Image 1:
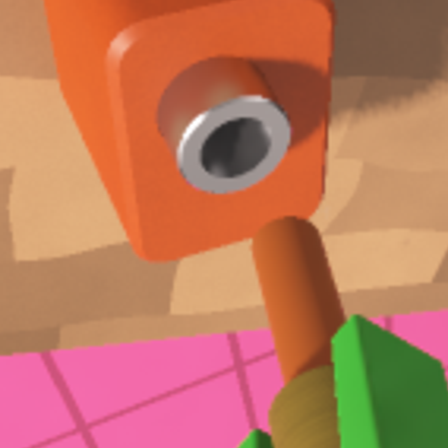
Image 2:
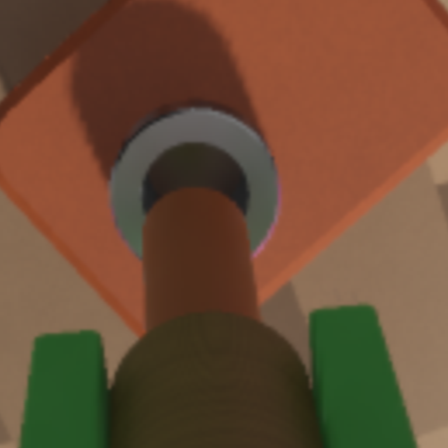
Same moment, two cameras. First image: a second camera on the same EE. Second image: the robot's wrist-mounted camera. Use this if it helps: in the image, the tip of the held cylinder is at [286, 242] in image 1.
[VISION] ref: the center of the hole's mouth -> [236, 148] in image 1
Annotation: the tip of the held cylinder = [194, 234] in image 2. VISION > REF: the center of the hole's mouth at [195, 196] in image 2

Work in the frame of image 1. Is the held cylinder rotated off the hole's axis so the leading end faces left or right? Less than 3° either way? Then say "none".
right
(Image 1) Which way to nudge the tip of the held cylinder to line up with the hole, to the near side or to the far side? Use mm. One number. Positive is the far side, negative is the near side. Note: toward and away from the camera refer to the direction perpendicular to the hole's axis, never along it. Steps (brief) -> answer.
Leading end at [286, 242], hole at [236, 148]
Gap along the axis ≈ 20.5 mm
Pushed straight in, it lands at [233, 147]
Its miss has a component of 2.6 px to the near side
Scale that way ≈ 4.73 px/mm
Offset = 2.6 / 4.73 = 0.5 mm
=> 0.5
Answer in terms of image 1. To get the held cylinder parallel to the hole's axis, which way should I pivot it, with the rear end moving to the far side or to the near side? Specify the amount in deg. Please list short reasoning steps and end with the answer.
If it were straight, the held cylinder would be seen about 52° from end-on
It's seen about 41° from end-on
Its rear end leans 52 - 41 = 11° to the near side, so its leading end points to the far side
=> 11° to the far side
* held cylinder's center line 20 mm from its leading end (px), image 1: [312, 340]
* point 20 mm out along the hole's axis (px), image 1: [287, 242]
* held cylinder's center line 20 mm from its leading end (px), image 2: [204, 330]
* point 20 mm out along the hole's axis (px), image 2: [195, 227]
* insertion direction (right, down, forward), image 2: [-0.04, -0.30, 0.95]
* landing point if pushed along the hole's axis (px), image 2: [194, 201]
